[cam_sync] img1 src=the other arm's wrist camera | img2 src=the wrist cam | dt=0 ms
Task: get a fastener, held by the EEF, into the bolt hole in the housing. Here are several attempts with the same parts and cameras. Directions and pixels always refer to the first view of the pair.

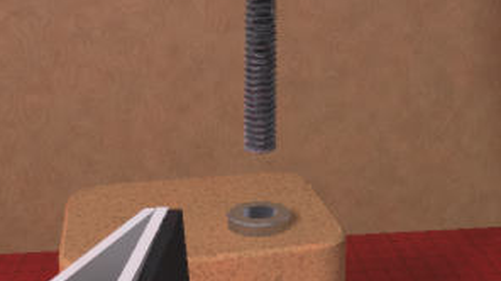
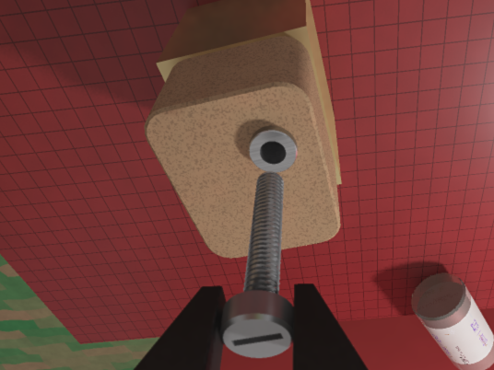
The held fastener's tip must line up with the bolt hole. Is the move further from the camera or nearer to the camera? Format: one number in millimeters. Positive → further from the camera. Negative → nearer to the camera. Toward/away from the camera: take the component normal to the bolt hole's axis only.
0.0

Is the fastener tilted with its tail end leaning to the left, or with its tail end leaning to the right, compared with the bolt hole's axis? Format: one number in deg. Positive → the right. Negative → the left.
0

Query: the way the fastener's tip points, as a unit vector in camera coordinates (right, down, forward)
[-0.03, 0.98, 0.18]

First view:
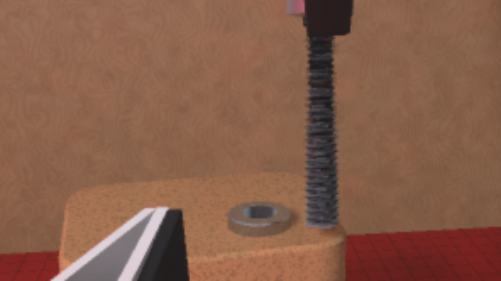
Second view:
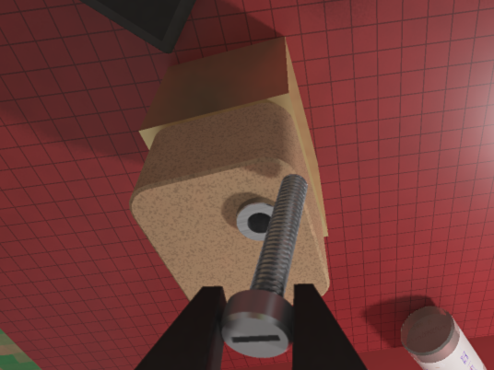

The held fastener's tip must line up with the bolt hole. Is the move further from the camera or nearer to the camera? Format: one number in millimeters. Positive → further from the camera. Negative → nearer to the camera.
13.7

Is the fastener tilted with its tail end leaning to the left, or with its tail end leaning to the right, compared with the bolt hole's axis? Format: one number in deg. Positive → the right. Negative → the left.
-1

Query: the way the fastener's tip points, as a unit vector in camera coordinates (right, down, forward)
[0.01, 1.00, 0.00]
